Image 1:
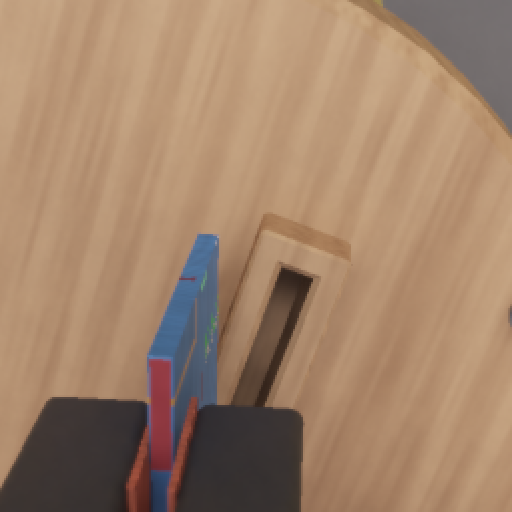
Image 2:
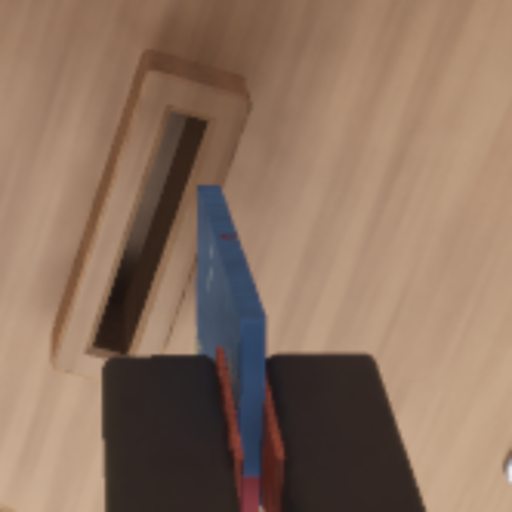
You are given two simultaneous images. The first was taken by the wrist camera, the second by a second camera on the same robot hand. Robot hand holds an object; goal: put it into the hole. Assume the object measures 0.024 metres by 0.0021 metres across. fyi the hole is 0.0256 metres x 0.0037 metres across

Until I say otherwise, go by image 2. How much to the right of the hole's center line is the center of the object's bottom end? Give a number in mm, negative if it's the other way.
+4.5

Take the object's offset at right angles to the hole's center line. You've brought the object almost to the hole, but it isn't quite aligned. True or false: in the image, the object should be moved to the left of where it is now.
True

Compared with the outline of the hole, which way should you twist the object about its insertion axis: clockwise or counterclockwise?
Twist it clockwise.

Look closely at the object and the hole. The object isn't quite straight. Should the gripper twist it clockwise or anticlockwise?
clockwise

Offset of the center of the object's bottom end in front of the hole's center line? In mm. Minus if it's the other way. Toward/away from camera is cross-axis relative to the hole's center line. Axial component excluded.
-6.1

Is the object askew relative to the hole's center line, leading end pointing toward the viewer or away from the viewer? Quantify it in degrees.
Away, 1°

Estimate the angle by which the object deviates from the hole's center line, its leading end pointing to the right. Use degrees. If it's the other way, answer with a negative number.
-2

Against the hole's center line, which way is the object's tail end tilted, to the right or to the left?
Right
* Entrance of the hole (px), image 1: [258, 376]
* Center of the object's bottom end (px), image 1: [207, 341]
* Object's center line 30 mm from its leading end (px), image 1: [165, 477]
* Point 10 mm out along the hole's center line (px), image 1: [253, 414]
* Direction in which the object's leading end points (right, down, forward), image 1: [-0.03, -0.47, 0.88]
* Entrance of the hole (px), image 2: [148, 239]
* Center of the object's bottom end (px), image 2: [206, 302]
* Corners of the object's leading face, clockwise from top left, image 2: [197, 184], [220, 184], [215, 413], [194, 414]
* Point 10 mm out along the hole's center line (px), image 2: [154, 280]
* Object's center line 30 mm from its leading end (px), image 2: [247, 445]
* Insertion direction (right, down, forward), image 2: [-0.03, -0.42, 0.91]
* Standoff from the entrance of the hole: 3.4 mm
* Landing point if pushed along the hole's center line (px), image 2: [204, 288]
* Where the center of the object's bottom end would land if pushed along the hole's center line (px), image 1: [210, 330]
